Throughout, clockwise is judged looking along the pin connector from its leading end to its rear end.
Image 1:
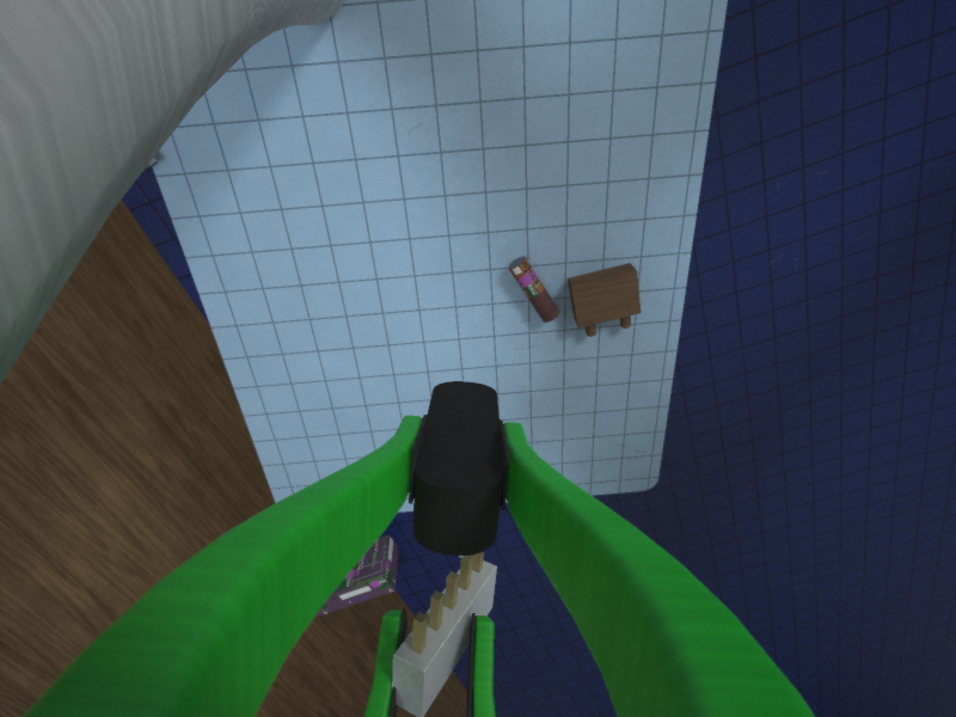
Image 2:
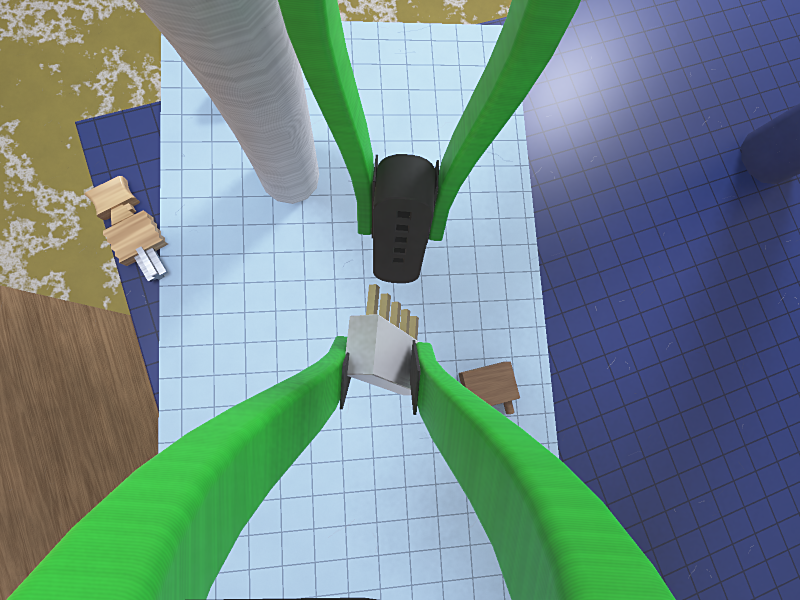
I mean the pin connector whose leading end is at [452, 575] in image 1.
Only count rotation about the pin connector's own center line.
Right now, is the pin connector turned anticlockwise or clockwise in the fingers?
Clockwise

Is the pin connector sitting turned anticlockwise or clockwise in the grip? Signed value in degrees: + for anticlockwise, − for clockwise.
-26.3

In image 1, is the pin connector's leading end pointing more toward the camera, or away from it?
Toward
